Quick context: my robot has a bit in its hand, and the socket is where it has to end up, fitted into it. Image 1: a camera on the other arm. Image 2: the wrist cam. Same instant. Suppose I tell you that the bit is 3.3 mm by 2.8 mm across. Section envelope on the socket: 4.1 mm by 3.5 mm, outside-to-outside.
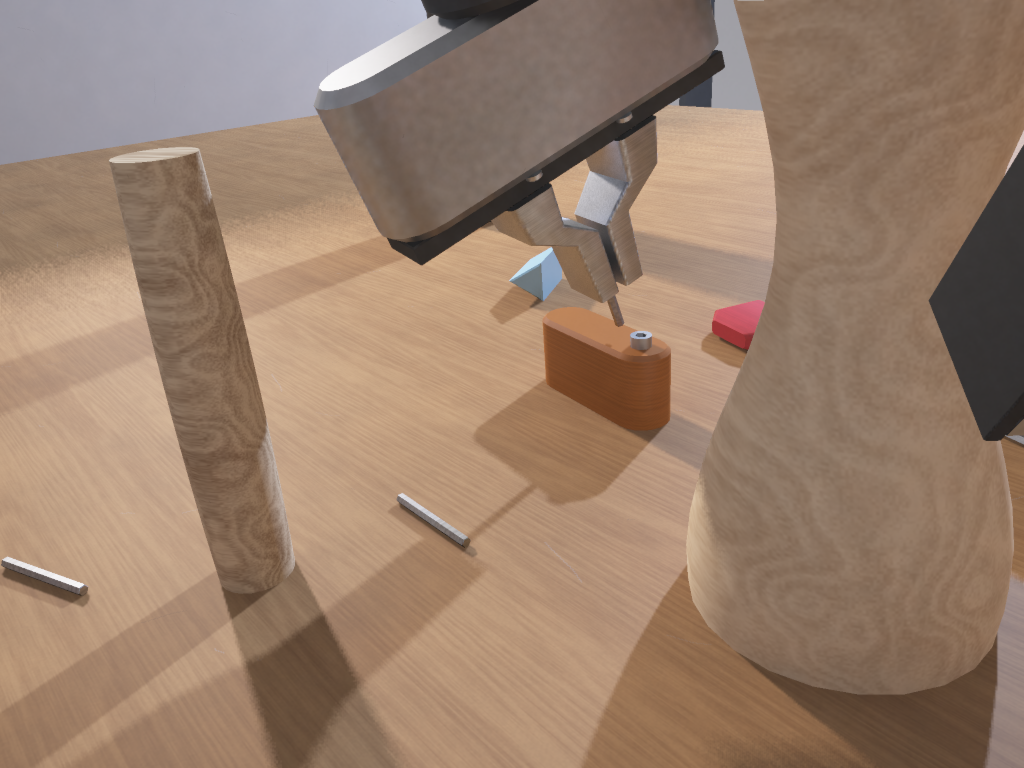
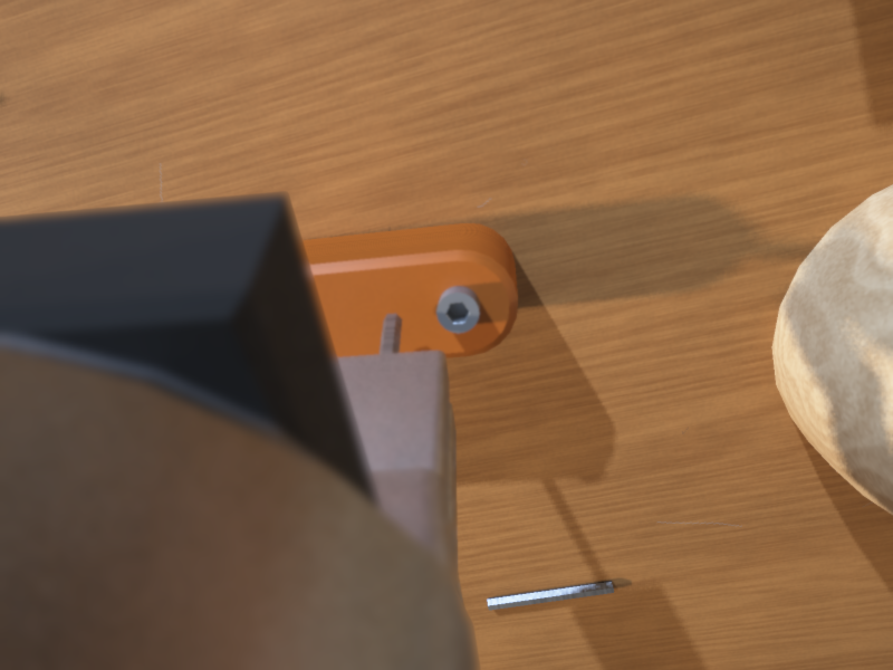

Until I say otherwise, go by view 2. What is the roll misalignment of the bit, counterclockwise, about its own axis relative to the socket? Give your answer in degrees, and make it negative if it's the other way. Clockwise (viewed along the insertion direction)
-2

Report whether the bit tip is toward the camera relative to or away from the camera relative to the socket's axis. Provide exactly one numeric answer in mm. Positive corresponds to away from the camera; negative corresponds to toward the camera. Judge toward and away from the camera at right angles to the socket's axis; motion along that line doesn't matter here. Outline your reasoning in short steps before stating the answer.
View 2: leading end at (392, 319), socket at (457, 313)
View 1: leading end at (620, 324), socket at (641, 335)
Let g be the gap along the axis, d the offset away from view 2's camera, and s the offset to the right in view 2
s ≈ -10.2 mm
In view 2 it looks 3.3 mm out along the axis: 0.32 g + 0.94 d + 0.14 s = 3.3
In view 1 it looks 3.8 mm out along the axis: 0.93 g - 0.09 d - 0.36 s = 3.8
Solving: g = 0.6 mm, d = 4.8 mm
So: 4.8

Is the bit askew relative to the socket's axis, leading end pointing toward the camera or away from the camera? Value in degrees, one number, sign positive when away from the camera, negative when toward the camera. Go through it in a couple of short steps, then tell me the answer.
Leading end at (392, 319)
10 mm back along its center line: (388, 358)
If it were straight, that would be at (382, 340)
The difference has a component of 17.3 px away from the camera
At about 5.74 px/mm, that's 17.3 / 5.74 = 3.0 mm
Its rear end leans asin(3.0 / 10) = 17° that way, so its leading end points toward the camera
So: -17

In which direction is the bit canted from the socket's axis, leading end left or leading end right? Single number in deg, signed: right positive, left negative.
-10

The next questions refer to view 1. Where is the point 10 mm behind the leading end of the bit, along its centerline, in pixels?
(612, 301)

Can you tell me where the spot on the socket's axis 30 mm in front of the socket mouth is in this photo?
(640, 248)

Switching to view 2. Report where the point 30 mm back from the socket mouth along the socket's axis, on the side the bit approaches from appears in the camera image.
(442, 388)

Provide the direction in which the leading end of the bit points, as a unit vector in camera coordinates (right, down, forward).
[0.00, -0.66, 0.75]

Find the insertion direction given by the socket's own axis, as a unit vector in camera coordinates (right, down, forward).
[0.08, -0.36, 0.93]

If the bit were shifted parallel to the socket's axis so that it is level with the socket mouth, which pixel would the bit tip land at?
(393, 318)

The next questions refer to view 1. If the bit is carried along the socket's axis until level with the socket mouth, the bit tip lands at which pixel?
(620, 326)
